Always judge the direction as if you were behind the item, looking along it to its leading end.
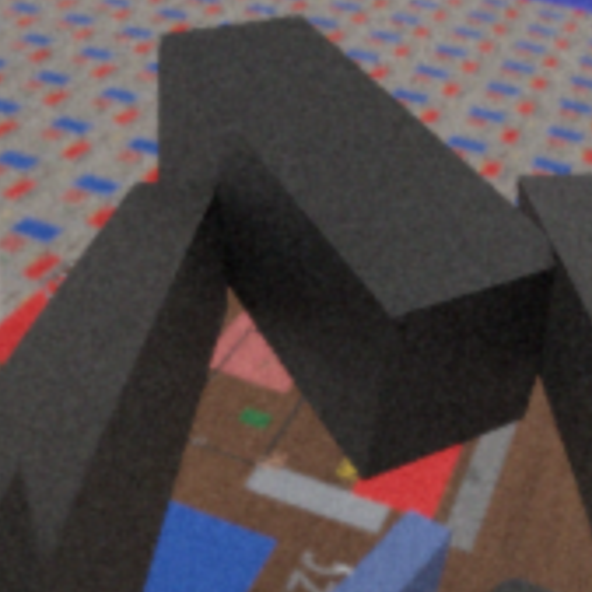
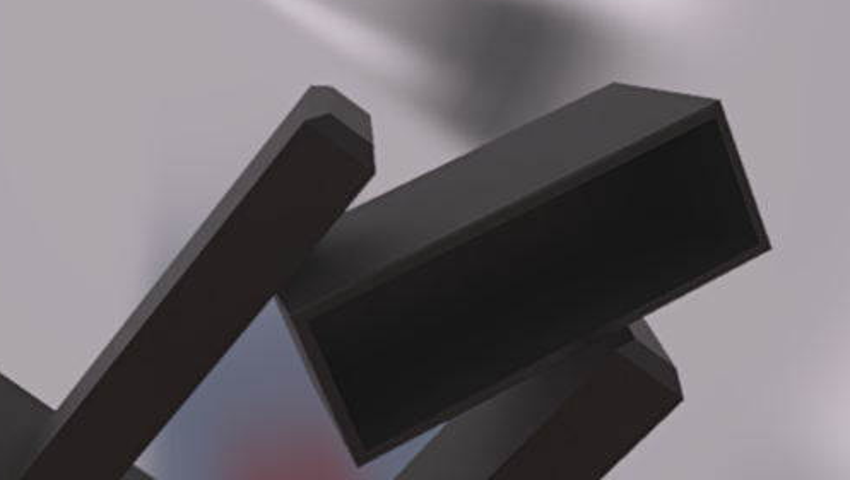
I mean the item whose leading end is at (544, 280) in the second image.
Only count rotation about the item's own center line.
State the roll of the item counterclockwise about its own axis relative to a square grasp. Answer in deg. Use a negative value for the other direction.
30

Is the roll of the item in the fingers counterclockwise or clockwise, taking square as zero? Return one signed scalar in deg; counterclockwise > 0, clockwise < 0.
30

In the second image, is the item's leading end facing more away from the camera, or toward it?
toward
